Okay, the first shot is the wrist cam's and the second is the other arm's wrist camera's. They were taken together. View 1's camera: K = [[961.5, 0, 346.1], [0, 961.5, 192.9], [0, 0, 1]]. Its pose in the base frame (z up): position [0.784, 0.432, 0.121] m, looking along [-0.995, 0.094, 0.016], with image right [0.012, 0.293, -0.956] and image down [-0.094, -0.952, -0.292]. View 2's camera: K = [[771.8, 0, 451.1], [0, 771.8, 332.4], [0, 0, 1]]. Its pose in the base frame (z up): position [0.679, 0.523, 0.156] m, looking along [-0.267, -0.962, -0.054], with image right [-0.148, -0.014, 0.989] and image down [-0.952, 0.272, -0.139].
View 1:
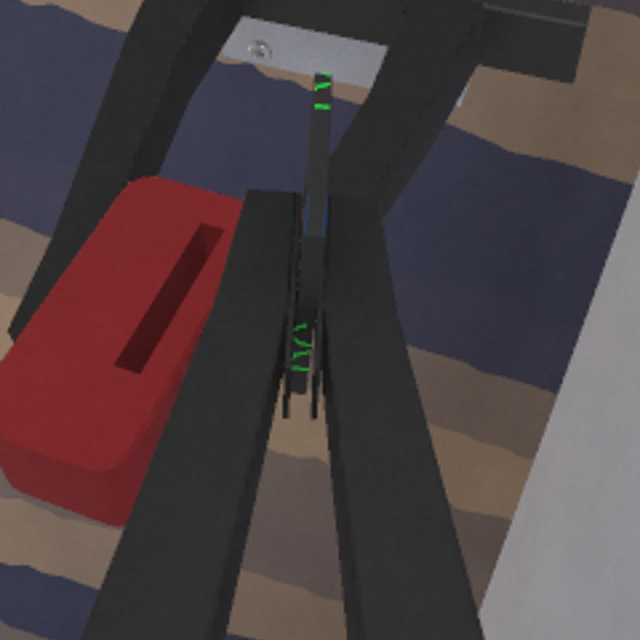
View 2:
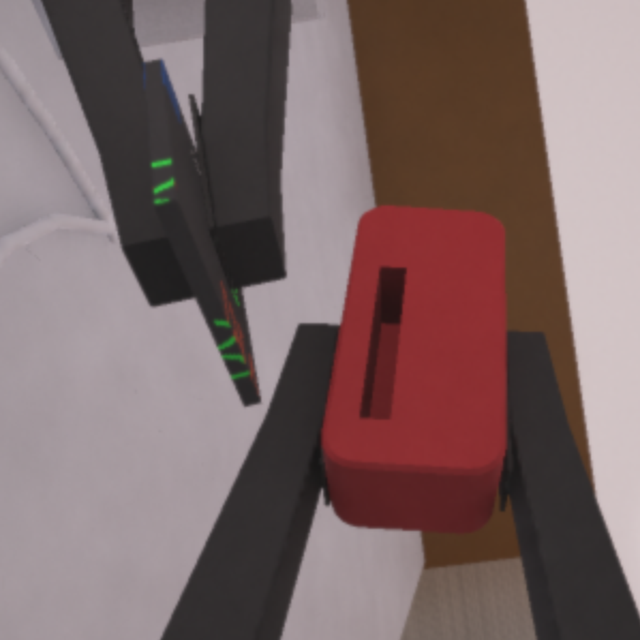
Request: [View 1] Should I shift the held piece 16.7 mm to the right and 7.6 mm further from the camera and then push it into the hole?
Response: Not yet. That move goes the wrong way. Swing the held piece's tail end 5° to the left and 2° further from the camera, pivoting on its leading end. Twist it 19° clockwise, as seen from its tail end. Shift the held piece 16.7 mm to the left and 7.6 mm further from the camera. Then guide it straight in.
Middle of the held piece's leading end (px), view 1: (302, 313)
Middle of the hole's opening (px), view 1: (172, 293)
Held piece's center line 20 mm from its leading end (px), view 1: (312, 218)
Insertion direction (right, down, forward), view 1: [0.00, 0.67, 0.74]
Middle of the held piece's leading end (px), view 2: (241, 332)
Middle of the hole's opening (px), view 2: (384, 337)
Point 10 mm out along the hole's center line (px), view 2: (383, 285)
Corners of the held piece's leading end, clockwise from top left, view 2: (223, 270), (238, 266), (262, 403), (244, 408)
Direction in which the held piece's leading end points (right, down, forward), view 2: [0.04, 0.63, 0.78]
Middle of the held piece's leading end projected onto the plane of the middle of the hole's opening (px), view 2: (243, 339)
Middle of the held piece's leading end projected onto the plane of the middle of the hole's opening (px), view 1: (302, 320)
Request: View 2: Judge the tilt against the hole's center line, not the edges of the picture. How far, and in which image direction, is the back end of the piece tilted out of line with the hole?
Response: 5° to the left
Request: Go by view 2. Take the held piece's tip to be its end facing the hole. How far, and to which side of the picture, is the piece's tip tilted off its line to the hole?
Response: 5° to the right
